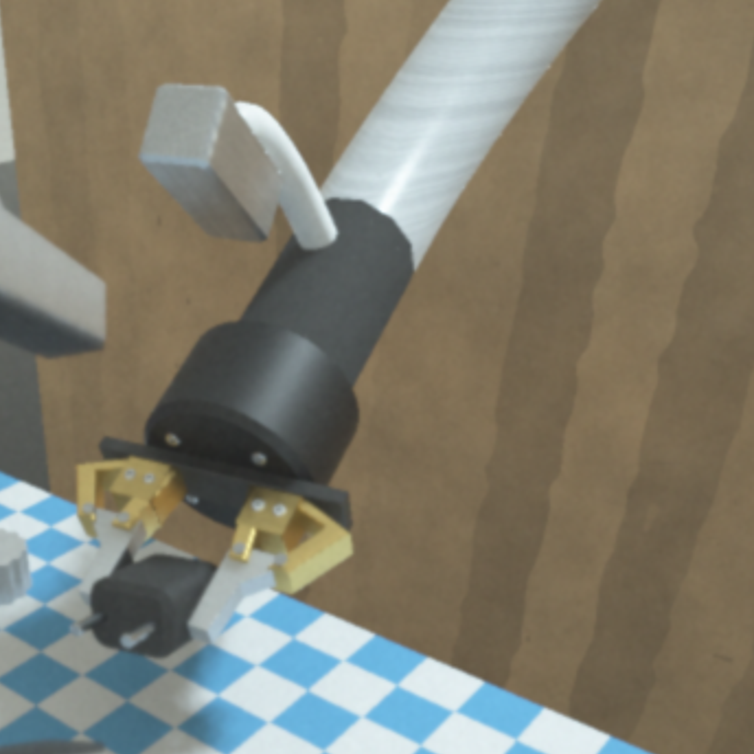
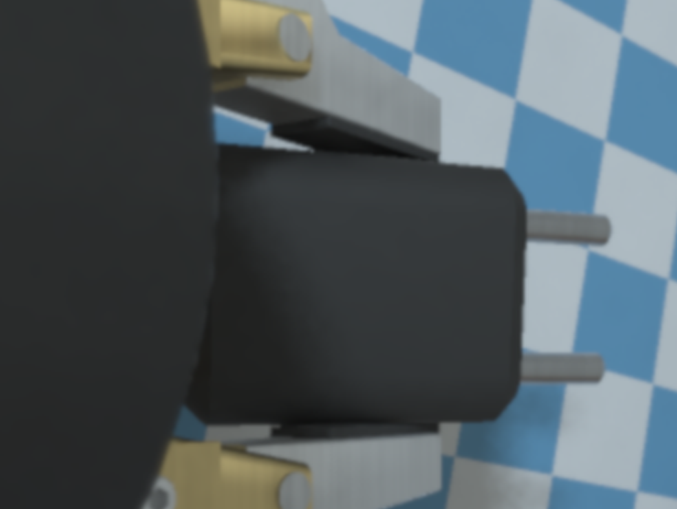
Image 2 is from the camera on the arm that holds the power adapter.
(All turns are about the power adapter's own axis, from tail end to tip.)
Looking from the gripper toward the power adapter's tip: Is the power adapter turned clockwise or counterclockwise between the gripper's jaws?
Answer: Clockwise
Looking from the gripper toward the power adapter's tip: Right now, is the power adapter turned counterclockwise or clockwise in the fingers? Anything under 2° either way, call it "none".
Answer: Clockwise
